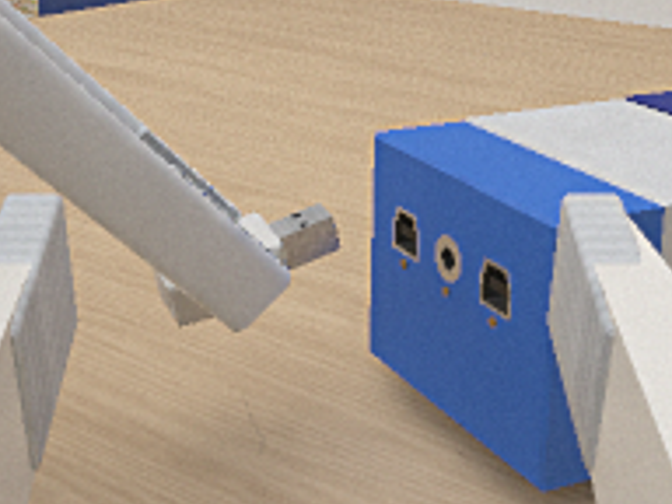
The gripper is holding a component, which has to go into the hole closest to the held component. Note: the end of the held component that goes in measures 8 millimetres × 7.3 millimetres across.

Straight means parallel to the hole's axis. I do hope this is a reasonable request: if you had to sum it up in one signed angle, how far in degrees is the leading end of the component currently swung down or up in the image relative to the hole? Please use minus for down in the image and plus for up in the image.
+13°
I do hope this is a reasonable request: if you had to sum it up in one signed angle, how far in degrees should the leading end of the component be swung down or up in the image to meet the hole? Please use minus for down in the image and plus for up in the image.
-13°
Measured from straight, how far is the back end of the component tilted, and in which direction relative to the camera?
10°, away from the camera
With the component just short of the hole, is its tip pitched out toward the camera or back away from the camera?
Out toward the camera
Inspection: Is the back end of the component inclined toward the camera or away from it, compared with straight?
The back end is inclined 10° away from the camera.
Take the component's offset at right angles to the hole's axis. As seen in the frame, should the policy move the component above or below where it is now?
Below
